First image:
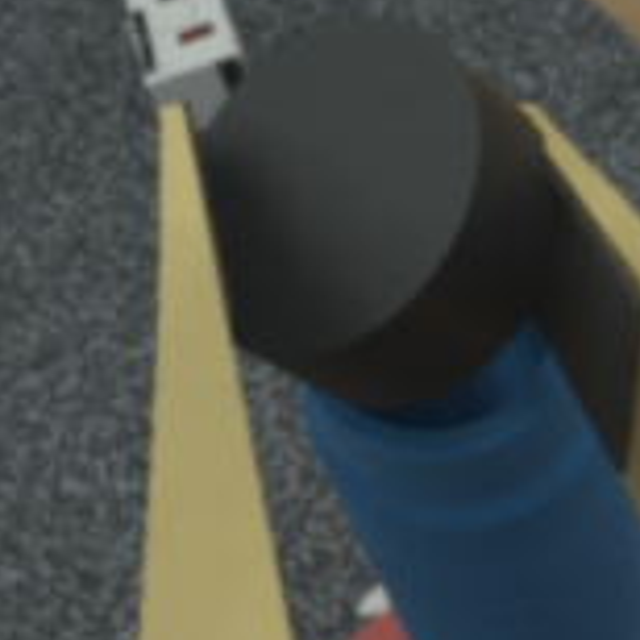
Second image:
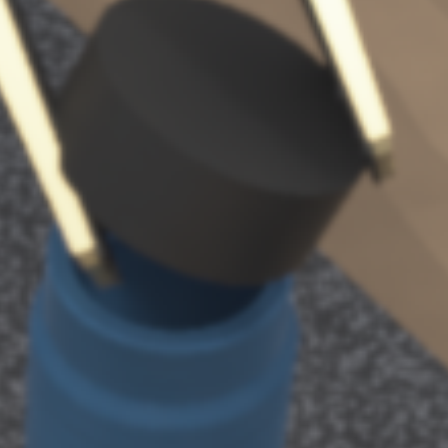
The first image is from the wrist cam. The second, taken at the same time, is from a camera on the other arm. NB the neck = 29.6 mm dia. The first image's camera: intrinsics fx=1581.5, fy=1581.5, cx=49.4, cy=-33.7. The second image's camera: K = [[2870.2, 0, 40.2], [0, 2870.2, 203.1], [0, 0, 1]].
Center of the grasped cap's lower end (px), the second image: (179, 180)
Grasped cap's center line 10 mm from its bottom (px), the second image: (218, 116)
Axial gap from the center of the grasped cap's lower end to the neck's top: 14 mm
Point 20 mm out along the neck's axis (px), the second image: (181, 136)
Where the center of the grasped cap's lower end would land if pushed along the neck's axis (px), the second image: (172, 261)
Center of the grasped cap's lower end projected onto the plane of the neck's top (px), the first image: (429, 312)
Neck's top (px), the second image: (171, 253)
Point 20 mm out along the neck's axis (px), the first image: (392, 213)
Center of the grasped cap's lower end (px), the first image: (403, 237)
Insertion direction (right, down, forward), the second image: [-0.03, 0.68, 0.73]
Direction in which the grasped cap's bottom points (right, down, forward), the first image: [0.69, 0.48, 0.55]
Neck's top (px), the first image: (429, 323)
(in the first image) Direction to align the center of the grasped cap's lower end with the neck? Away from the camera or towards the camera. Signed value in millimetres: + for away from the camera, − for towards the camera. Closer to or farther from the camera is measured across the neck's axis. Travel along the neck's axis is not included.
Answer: -1
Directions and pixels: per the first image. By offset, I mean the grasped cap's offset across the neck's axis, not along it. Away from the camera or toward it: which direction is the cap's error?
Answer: Away from the camera.
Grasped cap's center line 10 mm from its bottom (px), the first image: (344, 197)
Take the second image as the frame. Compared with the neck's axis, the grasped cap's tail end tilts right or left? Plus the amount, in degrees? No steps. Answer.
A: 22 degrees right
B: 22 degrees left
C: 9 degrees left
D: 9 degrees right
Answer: A
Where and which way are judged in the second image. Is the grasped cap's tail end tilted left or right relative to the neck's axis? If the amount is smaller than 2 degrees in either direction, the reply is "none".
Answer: Right
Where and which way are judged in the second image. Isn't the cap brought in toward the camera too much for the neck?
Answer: Yes
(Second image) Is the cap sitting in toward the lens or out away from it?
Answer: in
